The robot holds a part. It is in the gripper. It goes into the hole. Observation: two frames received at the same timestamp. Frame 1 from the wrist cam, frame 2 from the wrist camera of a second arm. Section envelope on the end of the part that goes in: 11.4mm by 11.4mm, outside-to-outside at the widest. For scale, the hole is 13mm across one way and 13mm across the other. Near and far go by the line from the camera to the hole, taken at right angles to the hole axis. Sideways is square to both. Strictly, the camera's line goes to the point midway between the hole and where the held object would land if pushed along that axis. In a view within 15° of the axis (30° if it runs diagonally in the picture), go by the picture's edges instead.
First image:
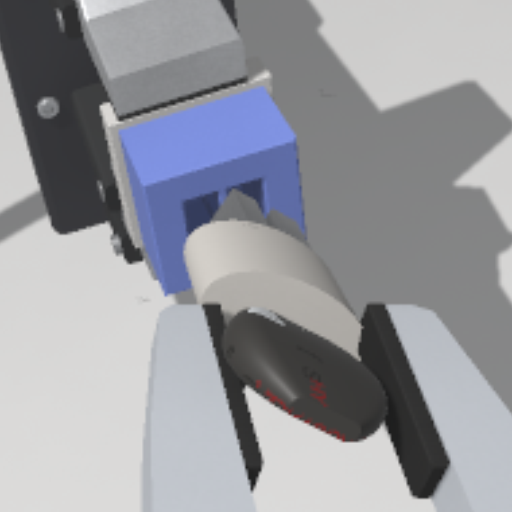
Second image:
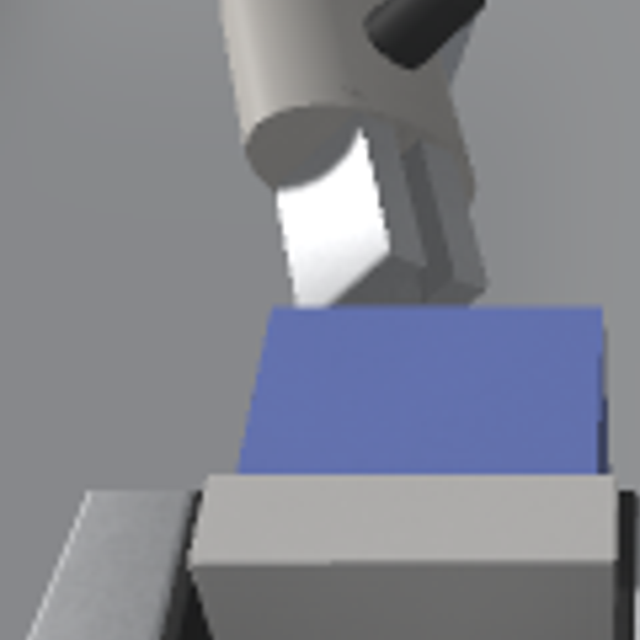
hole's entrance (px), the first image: (228, 221)
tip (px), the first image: (243, 233)
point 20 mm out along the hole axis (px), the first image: (266, 297)
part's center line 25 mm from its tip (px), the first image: (273, 301)
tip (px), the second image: (396, 309)
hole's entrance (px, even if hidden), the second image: (451, 406)
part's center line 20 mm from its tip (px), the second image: (357, 136)
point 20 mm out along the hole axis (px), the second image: (471, 226)
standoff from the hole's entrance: 10.3 mm
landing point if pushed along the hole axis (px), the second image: (382, 406)
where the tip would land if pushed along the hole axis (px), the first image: (223, 196)
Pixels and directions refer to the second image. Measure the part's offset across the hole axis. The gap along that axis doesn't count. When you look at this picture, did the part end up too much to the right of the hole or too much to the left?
left
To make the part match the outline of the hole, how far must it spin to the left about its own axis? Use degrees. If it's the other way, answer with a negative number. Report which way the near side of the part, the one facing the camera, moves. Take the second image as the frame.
-43
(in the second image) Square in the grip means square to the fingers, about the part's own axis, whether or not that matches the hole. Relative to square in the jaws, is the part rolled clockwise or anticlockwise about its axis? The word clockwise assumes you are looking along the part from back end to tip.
clockwise
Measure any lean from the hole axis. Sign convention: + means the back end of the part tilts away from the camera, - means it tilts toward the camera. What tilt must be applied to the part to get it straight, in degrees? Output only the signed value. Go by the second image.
+3
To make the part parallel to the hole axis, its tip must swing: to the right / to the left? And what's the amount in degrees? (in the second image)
17° left
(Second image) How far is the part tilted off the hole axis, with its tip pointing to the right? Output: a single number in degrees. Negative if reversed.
17
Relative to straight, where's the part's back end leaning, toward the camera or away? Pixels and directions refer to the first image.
It's leaning toward the camera.
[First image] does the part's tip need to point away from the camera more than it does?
no
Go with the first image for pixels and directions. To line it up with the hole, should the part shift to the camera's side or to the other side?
the other side
